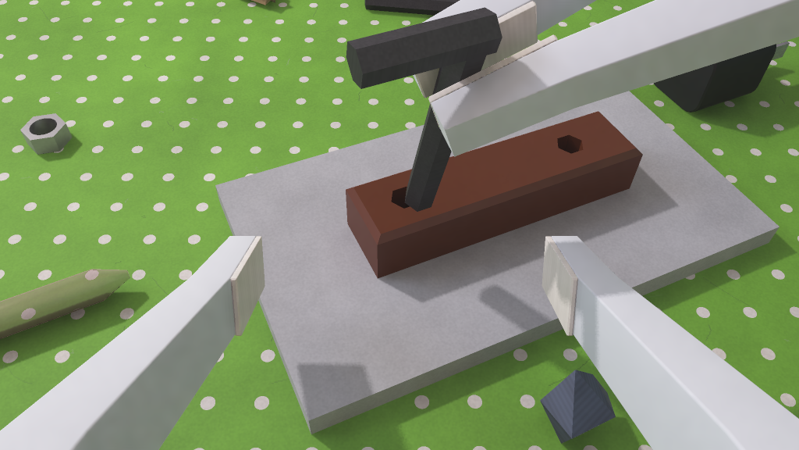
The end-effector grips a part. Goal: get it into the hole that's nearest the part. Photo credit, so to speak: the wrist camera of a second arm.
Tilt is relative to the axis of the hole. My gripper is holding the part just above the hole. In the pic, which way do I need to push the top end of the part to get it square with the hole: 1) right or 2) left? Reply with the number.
2
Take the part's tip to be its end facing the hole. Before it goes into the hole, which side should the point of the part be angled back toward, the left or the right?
It should be angled back toward the right.
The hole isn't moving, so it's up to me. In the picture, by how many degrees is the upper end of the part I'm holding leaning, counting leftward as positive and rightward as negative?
-6.5°
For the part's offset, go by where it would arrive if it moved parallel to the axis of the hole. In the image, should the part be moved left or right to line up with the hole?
Left
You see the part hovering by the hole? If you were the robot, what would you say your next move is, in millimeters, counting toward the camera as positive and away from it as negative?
-8 mm
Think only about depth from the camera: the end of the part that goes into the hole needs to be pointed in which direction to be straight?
Toward the camera
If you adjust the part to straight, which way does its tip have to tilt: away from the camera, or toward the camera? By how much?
Toward the camera, 16.0 degrees
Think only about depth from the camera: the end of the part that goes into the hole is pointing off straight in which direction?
Away from the camera
